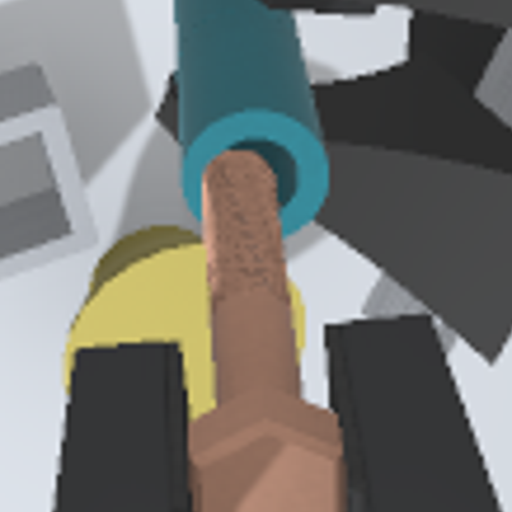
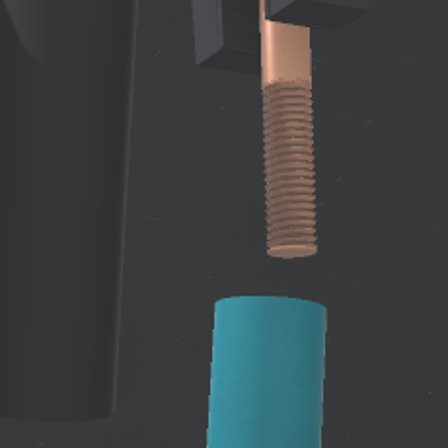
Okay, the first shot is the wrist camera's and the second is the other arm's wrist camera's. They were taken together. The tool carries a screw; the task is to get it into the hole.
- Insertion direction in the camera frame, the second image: [-0.06, 0.98, -0.18]
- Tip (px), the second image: (292, 253)
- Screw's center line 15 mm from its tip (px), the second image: (288, 128)
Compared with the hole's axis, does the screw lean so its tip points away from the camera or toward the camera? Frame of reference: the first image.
Toward
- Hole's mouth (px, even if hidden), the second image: (270, 307)
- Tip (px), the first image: (237, 179)
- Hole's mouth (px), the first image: (255, 178)
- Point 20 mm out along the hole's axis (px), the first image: (270, 295)
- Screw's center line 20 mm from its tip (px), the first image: (252, 326)
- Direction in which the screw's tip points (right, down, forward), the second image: [0.02, 0.99, -0.14]
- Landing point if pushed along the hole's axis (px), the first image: (233, 143)
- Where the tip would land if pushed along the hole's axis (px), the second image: (289, 313)
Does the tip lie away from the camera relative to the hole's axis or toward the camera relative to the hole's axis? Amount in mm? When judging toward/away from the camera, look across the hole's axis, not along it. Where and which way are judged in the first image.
3 mm toward
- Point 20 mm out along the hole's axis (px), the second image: (279, 137)
